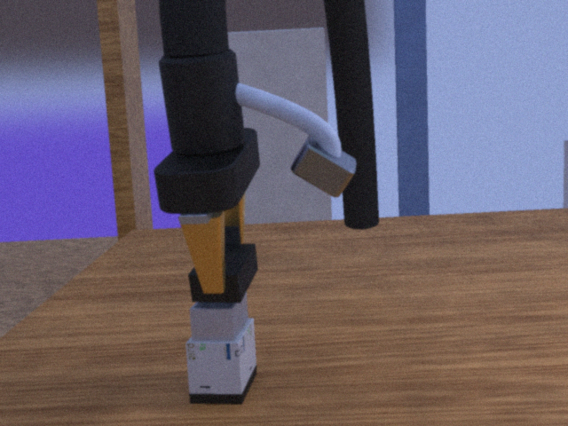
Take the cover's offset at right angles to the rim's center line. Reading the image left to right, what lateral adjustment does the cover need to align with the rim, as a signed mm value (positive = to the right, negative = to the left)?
-6 mm
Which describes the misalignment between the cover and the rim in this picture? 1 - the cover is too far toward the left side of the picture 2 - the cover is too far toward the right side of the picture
2
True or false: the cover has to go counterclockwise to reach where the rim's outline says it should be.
True.
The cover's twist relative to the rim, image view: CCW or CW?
CW
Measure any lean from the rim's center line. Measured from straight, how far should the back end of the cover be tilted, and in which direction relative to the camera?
12°, away from the camera
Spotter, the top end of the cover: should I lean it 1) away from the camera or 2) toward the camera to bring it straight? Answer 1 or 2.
1
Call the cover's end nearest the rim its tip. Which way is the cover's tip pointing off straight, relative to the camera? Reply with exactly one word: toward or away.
away
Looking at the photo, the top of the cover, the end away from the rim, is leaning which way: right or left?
left
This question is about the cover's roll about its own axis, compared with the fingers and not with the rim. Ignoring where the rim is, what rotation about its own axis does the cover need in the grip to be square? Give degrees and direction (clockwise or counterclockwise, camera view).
3° counterclockwise
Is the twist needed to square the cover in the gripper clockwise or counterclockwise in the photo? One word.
counterclockwise
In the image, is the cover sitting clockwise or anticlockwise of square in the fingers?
clockwise
